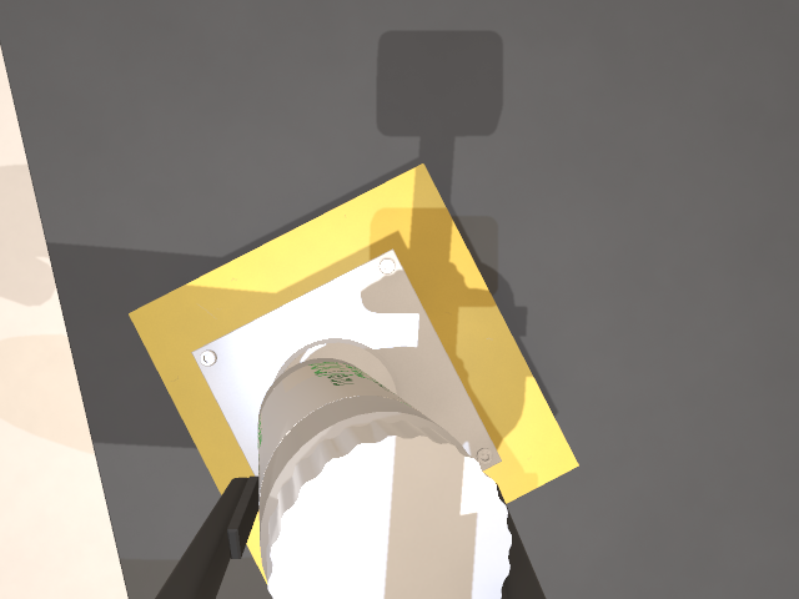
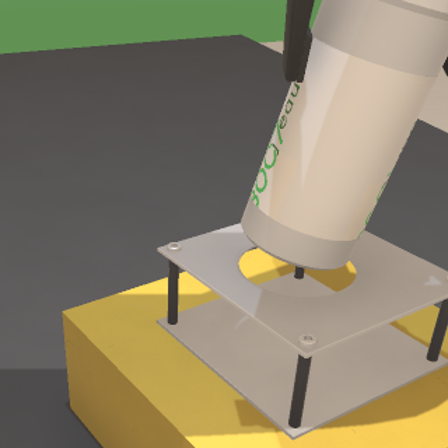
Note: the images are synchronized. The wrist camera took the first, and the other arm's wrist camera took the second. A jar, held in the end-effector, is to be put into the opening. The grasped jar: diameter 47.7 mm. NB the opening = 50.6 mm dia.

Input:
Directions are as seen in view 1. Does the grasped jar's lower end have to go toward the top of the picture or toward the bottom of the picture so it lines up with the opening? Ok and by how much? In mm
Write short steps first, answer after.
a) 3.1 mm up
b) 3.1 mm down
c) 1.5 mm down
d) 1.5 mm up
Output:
Leading end at (322, 419), opening at (336, 404)
Gap along the axis ≈ 12.2 mm
Pushed straight in, it lands at (326, 412)
Its miss has a component of 7.6 px toward the bottom of the picture
Scale that way ≈ 2.45 px/mm
Offset = 7.6 / 2.45 = 3.1 mm
=> a
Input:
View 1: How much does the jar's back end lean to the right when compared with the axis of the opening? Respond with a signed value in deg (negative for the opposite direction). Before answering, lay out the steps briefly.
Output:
Leading end at (322, 419)
50 mm back along its center line: (343, 458)
If it were straight, that would be at (298, 457)
The difference has a component of 44.3 px to the right
At about 3.45 px/mm, that's 44.3 / 3.45 = 12.8 mm
Its back end leans asin(12.8 / 50) = 15° that way, so its leading end points to the left
=> 15
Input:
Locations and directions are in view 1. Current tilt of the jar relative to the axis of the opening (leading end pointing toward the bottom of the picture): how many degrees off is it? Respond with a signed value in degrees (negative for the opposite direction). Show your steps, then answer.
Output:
Leading end at (322, 419)
50 mm back along its center line: (343, 458)
If it were straight, that would be at (298, 457)
The difference has a component of 2.9 px toward the bottom of the picture
At about 3.46 px/mm, that's 2.9 / 3.46 = 0.8 mm
Its back end leans asin(0.8 / 50) = 1° that way, so its leading end points toward the top of the picture
=> -1
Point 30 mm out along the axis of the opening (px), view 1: (326, 421)
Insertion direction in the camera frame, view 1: [-0.01, 0.01, 1.00]
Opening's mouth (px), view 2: (297, 264)
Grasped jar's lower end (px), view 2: (293, 242)
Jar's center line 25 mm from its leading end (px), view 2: (316, 188)
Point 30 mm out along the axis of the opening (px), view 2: (305, 200)
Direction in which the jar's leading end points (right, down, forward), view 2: [-0.25, 0.80, 0.55]
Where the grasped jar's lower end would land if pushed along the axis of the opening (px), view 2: (289, 268)
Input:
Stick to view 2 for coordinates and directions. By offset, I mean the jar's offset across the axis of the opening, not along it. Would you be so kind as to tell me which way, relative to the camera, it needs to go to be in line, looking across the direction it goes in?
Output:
Away from the camera
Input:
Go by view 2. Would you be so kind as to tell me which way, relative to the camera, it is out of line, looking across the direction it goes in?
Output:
Toward the camera
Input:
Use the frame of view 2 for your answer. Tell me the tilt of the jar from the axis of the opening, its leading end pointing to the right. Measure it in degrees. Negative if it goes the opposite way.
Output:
-14
